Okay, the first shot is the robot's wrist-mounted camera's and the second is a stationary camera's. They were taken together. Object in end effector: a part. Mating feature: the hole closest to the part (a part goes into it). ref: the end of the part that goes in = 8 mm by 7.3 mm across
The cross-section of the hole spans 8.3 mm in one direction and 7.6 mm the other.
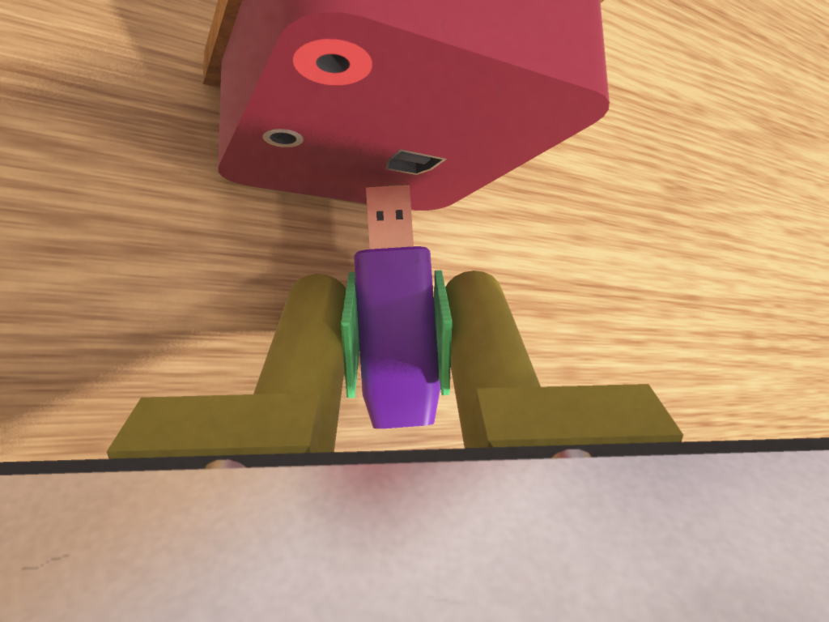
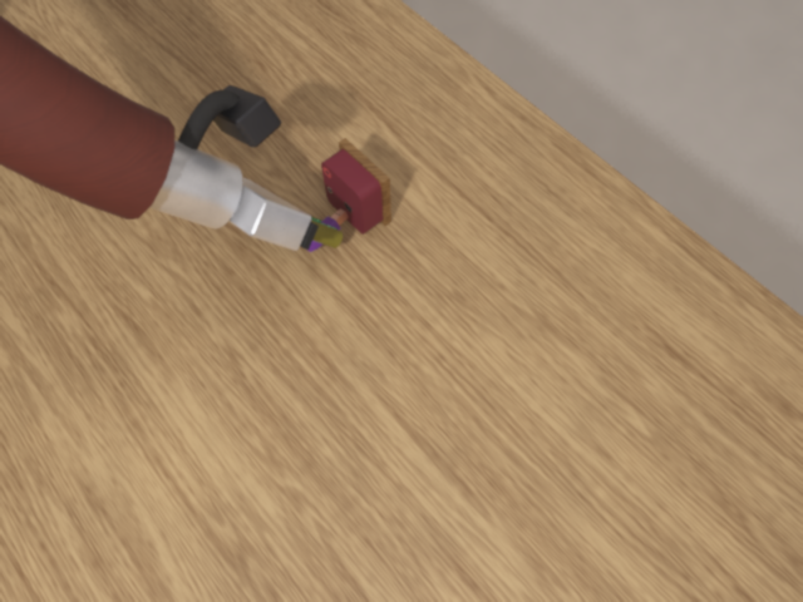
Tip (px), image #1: (387, 190)
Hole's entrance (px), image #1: (412, 163)
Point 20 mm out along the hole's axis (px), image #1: (415, 271)
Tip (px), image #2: (344, 213)
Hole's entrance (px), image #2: (348, 207)
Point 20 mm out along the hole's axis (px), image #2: (329, 221)
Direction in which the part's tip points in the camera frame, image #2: [0.70, -0.66, 0.29]
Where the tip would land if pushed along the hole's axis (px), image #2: (347, 211)
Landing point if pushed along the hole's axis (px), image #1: (387, 175)
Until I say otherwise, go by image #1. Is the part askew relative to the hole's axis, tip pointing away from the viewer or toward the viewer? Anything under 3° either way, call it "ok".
Toward
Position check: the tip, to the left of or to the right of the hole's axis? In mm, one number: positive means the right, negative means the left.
-4.6
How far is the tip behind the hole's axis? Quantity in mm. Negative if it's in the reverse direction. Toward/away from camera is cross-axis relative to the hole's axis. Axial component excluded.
+5.5
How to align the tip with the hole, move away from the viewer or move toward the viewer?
Toward
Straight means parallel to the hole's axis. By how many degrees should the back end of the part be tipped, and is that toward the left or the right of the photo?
3°, toward the left.
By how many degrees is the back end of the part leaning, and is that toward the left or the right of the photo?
3°, toward the right.
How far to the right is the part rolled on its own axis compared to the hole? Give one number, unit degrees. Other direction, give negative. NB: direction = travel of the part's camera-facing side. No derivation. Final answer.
-27
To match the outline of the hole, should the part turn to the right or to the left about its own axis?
Right
